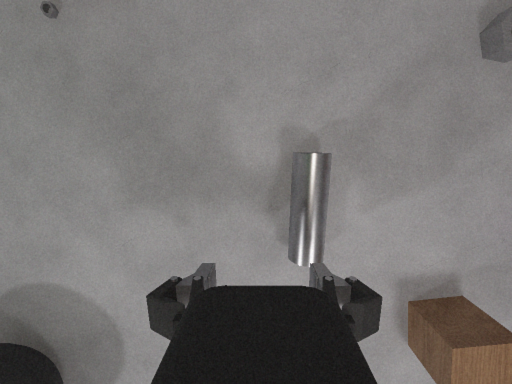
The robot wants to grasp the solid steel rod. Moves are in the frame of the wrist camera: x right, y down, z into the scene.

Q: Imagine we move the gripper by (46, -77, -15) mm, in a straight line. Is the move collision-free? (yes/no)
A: yes
